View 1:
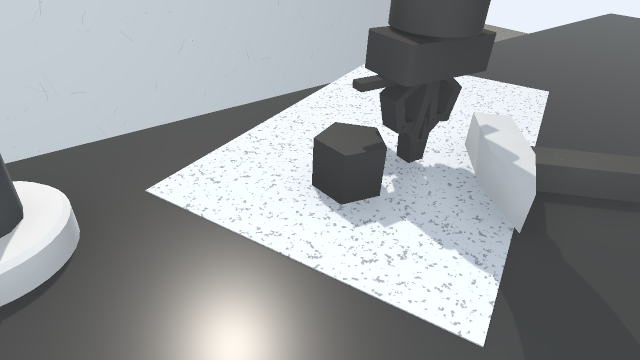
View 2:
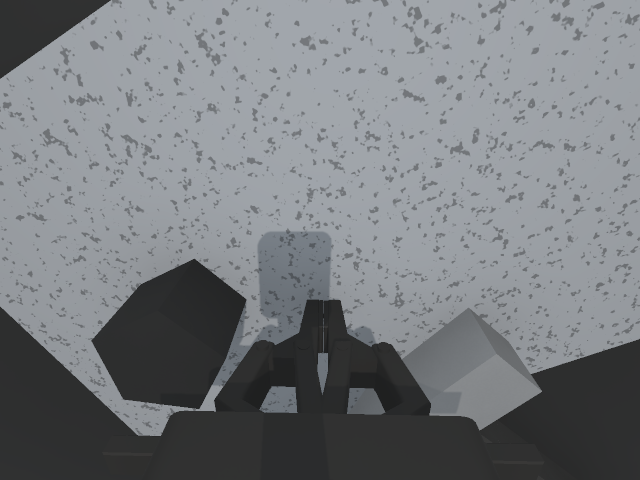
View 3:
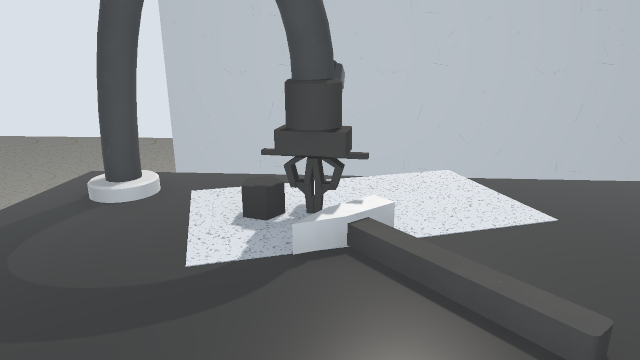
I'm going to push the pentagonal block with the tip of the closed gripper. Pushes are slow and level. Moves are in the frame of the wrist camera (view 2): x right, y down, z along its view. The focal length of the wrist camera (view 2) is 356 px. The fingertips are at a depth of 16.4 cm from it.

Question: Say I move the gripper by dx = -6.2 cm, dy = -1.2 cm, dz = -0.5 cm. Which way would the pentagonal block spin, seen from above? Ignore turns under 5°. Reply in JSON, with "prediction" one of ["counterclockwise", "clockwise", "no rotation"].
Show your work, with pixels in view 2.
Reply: The push goes from (323, 312) to (184, 287).
In view 2, it goes mostly left.
The center of mass is at (178, 332). Projected to the push's height, it's at (189, 313).
The push's line passes above the center of mass.
Pushing left, above the center of mass, turns it counterclockwise.
Answer: {"prediction": "counterclockwise"}
